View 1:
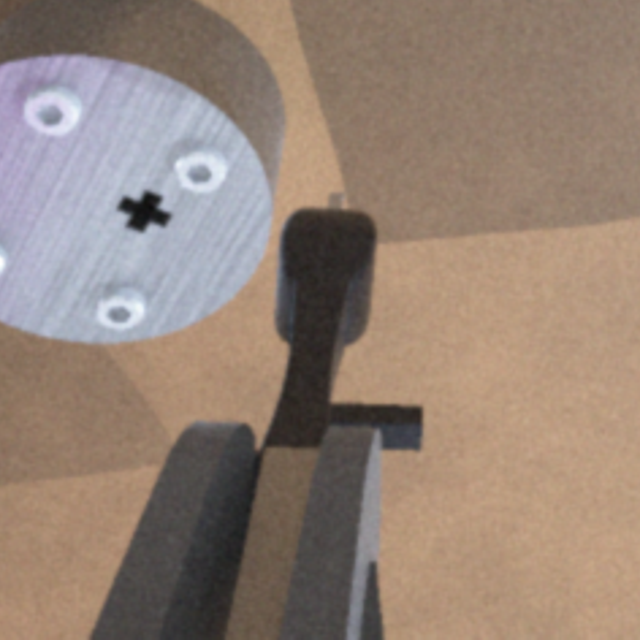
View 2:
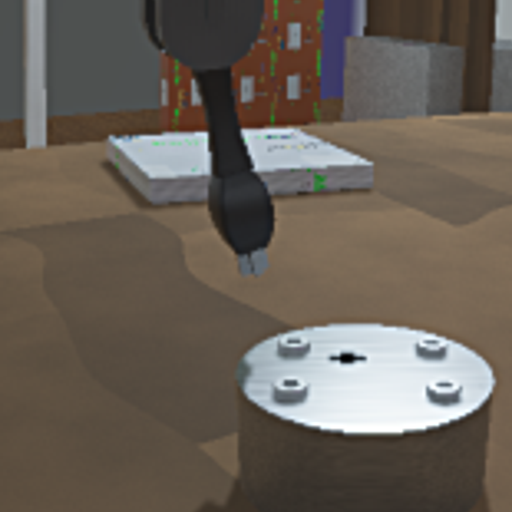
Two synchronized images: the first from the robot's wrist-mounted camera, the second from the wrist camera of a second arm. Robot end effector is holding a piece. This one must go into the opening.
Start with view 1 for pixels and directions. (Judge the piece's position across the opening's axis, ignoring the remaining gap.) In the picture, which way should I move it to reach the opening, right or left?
left

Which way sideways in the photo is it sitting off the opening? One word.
right

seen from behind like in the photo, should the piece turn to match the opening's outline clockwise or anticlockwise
clockwise

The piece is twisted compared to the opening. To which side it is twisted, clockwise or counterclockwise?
Counterclockwise

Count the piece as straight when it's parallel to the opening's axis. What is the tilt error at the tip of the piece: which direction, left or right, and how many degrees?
Right, 5°

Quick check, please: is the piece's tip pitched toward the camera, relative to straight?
No

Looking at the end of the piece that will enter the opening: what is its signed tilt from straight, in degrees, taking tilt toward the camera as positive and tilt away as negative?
-13°

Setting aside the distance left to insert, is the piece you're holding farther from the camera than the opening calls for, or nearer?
Nearer
